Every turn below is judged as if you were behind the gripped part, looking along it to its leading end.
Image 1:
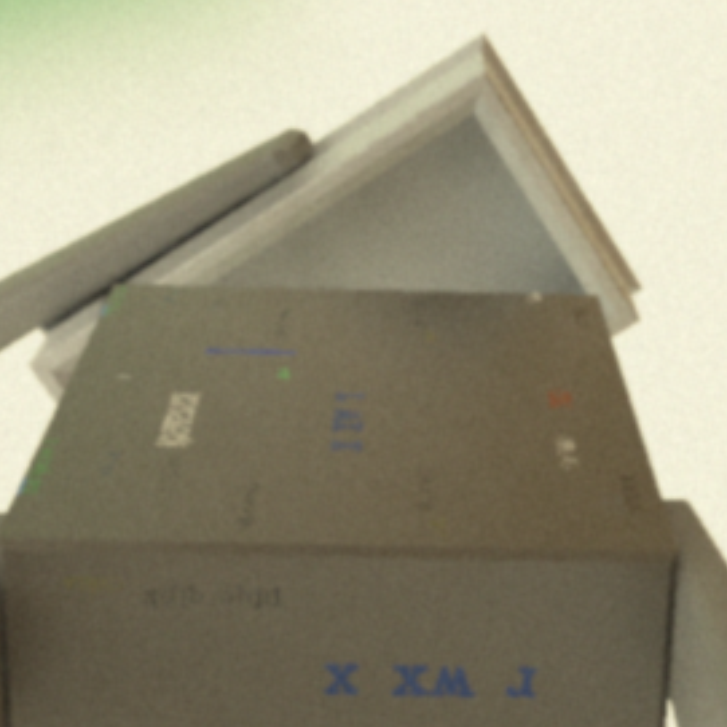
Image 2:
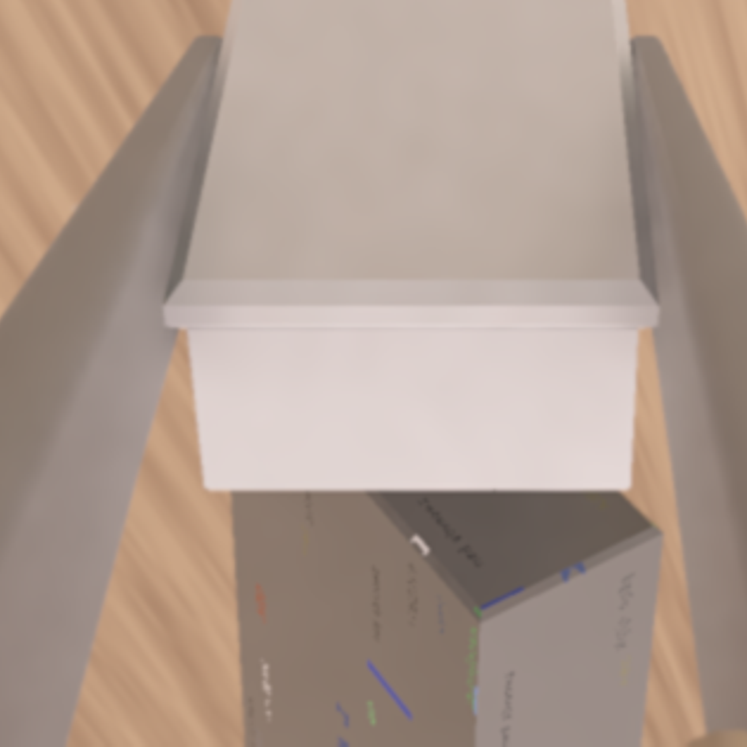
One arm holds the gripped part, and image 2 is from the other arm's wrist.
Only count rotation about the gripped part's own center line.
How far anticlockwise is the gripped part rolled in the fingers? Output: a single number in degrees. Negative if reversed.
-2.5
